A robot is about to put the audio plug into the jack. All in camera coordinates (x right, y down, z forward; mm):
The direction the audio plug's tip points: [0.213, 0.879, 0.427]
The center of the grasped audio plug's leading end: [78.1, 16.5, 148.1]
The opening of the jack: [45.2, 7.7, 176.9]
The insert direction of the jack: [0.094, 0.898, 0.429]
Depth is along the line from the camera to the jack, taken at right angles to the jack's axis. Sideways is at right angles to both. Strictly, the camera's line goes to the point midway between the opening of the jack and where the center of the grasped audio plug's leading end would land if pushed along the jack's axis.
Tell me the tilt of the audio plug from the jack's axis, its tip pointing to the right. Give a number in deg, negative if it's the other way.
6
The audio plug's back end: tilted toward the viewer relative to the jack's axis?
Yes
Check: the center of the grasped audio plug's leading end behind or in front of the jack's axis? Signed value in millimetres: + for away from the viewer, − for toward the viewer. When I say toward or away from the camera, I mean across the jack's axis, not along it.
-16
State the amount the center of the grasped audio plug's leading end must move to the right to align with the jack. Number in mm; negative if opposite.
-42
